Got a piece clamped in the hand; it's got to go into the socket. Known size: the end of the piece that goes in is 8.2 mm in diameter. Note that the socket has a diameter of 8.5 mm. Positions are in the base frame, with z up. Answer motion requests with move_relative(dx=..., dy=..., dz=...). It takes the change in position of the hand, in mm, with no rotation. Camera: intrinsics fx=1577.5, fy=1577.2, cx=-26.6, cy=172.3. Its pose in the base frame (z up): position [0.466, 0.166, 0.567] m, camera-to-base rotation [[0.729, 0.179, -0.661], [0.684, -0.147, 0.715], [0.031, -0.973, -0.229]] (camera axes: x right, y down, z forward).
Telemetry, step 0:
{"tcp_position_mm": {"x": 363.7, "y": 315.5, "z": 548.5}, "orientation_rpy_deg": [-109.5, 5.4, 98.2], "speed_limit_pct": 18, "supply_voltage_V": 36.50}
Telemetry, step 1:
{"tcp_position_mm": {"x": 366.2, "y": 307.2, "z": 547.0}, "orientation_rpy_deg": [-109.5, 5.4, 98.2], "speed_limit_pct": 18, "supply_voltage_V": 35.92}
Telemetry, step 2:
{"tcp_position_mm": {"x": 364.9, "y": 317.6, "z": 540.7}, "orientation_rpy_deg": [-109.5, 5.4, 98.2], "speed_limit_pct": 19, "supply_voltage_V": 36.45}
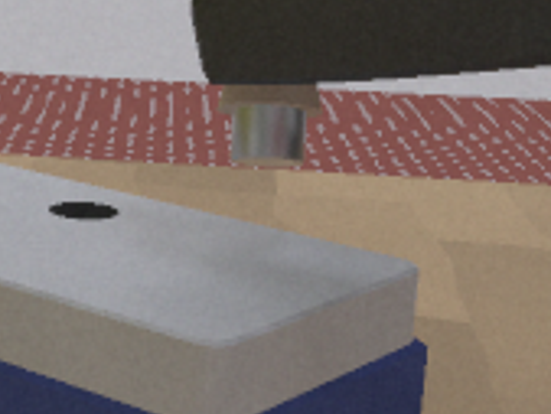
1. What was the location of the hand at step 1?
{"x": 366.2, "y": 307.2, "z": 547.0}
